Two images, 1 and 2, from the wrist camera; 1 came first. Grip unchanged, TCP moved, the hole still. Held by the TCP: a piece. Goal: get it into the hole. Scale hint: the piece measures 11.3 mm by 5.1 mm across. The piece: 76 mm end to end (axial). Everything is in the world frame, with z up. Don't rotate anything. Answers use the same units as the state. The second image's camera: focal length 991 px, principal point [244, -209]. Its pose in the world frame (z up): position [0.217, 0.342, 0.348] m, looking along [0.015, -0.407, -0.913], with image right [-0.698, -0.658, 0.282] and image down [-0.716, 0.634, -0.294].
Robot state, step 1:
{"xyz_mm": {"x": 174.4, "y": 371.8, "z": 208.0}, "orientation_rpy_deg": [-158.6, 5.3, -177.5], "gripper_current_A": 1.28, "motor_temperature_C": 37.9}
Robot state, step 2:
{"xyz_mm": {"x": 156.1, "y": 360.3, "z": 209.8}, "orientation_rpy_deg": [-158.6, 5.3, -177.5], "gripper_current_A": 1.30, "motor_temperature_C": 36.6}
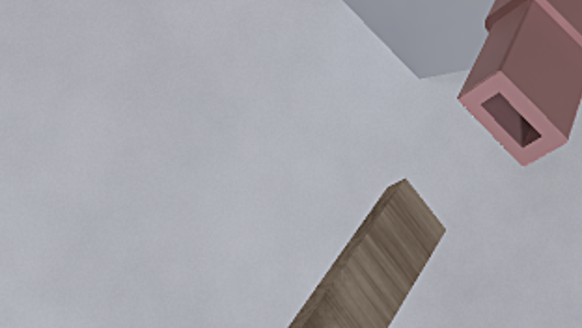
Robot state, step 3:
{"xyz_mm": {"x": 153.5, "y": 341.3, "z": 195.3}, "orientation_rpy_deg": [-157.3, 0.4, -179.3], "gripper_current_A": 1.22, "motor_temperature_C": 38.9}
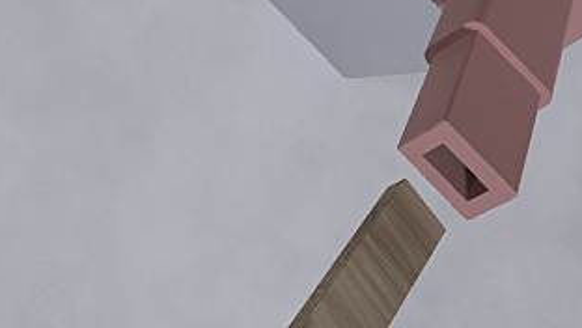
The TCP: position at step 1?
{"x": 174.4, "y": 371.8, "z": 208.0}
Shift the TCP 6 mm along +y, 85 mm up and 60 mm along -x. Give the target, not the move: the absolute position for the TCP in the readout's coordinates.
{"x": 93.5, "y": 347.3, "z": 280.3}
